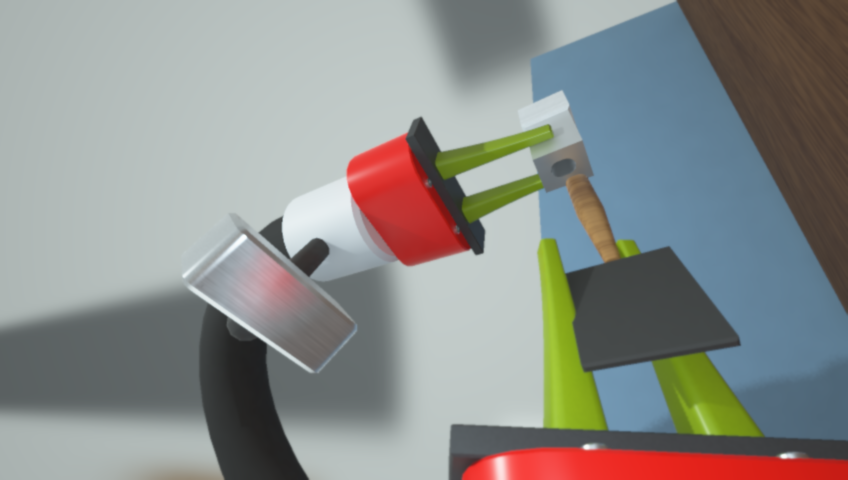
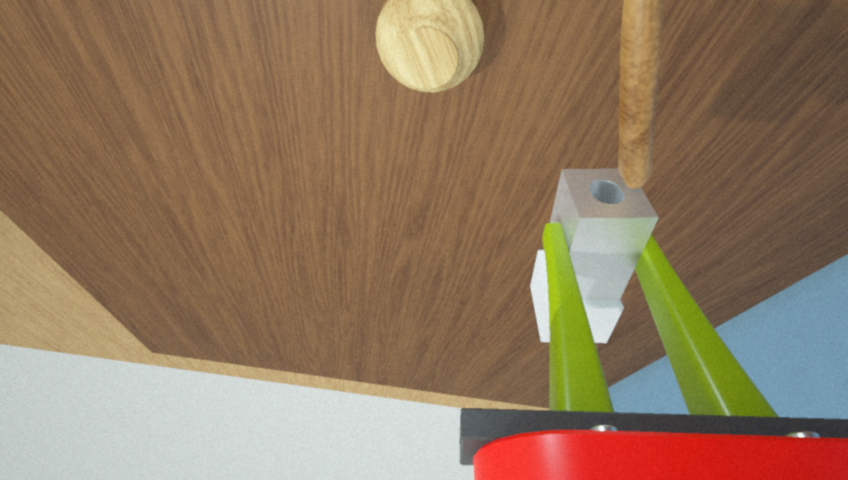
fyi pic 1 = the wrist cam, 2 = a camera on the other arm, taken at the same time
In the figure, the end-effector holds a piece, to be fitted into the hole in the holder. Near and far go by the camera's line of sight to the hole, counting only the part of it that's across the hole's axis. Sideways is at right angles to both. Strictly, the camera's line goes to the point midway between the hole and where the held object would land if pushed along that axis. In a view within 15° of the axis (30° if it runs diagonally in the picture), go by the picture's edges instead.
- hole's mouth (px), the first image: (563, 167)
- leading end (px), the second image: (633, 182)
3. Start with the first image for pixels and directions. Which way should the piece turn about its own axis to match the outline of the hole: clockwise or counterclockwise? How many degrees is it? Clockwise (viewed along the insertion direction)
1.7° counterclockwise
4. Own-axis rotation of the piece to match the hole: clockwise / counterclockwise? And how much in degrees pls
1.7° counterclockwise
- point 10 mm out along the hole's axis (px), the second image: (616, 162)
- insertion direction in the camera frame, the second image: [0.05, 0.73, 0.68]
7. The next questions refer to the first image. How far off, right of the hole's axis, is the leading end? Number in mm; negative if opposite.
3.3
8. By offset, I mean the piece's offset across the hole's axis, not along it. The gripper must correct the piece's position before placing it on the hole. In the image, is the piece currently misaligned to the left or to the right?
To the right
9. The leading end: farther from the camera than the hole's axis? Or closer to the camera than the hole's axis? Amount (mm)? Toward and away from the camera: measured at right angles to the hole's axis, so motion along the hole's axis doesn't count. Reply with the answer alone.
8.5 mm farther
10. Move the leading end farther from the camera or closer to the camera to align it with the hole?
closer
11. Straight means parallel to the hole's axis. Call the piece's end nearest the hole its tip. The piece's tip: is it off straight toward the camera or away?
Away, by 14.5°.
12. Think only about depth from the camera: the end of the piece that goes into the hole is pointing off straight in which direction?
Away from the camera
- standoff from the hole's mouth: 0.7 mm
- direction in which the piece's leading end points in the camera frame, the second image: [0.30, 0.72, 0.63]
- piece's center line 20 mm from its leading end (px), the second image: (636, 120)
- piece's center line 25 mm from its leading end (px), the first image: (584, 197)
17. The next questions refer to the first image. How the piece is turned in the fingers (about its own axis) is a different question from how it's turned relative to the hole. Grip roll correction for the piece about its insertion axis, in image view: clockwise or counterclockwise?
clockwise
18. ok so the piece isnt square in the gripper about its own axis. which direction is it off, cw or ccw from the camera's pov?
ccw
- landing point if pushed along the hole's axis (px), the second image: (632, 184)
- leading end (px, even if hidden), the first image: (575, 180)
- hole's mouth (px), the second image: (606, 191)
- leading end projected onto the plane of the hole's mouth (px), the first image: (575, 179)
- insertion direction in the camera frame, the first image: [0.10, -0.62, 0.77]
